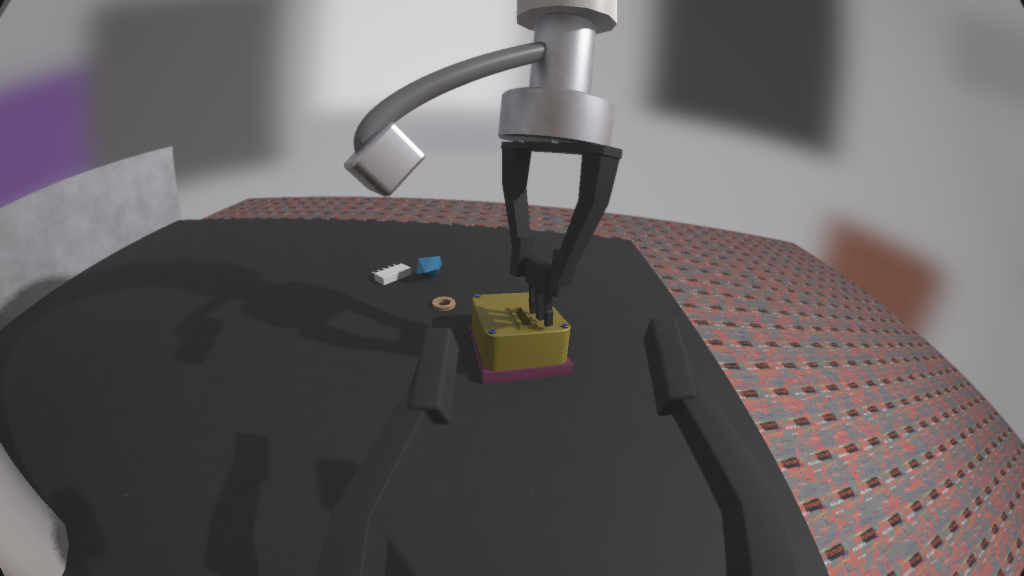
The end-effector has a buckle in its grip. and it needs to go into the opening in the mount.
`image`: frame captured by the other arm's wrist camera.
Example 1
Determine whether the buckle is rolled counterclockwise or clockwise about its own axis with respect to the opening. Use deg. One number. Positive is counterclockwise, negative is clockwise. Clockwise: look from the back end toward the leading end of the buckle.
9
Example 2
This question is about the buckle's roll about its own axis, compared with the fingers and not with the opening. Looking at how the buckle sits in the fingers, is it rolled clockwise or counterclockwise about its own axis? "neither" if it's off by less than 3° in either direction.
clockwise
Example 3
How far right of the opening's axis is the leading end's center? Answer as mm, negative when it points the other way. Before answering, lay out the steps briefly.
Leading end at (540, 318), opening at (522, 315)
Gap along the axis ≈ 1.2 mm
Pushed straight in, it lands at (540, 320)
Its miss has a component of 18.9 px right
Scale that way ≈ 1.3 px/mm
Offset = 18.9 / 1.3 = 14.5 mm
So: 14.5
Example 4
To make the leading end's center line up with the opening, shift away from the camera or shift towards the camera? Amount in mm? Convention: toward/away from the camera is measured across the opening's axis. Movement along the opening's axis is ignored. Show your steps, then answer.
Leading end at (540, 318), opening at (522, 315)
Gap along the axis ≈ 1.2 mm
Pushed straight in, it lands at (540, 320)
Its miss has a component of 3.3 px towards the camera
Scale that way ≈ 0.54 px/mm
Offset = 3.3 / 0.54 = 6.1 mm
So: 6.1 mm away
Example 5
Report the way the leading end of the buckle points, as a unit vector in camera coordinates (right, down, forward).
[0.06, 0.93, 0.36]
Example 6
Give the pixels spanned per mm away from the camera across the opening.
0.5
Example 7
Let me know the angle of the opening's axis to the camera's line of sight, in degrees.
66
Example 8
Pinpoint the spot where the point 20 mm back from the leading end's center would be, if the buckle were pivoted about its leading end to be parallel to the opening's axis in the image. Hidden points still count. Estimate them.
(542, 294)
